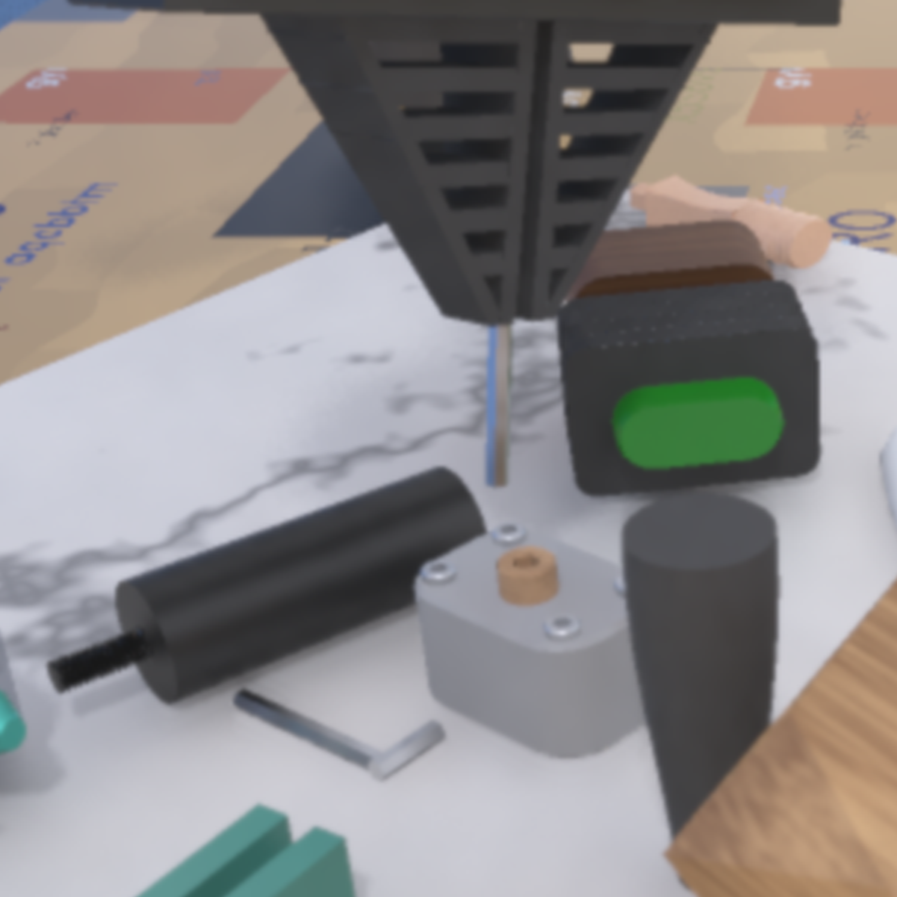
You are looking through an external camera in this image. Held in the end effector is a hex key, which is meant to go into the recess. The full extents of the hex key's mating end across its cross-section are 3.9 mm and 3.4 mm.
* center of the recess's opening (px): (526, 560)
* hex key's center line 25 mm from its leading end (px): (500, 329)
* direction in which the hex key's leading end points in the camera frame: [-0.05, 0.95, 0.30]
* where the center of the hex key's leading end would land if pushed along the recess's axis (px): (502, 534)
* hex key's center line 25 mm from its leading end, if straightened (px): (481, 340)
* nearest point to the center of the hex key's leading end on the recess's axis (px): (520, 510)

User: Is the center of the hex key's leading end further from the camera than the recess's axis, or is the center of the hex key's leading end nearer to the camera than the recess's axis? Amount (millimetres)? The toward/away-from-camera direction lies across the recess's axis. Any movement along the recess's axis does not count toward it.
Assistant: further, 9.1 mm

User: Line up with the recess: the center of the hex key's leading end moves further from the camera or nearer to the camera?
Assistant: nearer

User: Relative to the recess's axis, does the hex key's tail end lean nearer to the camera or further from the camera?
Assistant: further

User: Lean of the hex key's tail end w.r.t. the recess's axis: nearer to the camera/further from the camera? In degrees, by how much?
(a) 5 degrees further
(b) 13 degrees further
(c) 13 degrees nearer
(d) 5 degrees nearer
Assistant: b

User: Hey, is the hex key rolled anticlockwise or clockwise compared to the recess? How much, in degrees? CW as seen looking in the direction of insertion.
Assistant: Can't tell exactly from this view: probably between 44 degrees clockwise and 12 degrees anticlockwise. A closer look or another angle would help.

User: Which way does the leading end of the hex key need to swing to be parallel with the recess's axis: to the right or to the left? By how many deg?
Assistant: right, 7 degrees

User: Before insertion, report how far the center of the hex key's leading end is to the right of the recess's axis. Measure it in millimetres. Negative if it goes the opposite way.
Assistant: -3.3

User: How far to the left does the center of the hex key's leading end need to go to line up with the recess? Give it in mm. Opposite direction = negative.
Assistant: -3.3
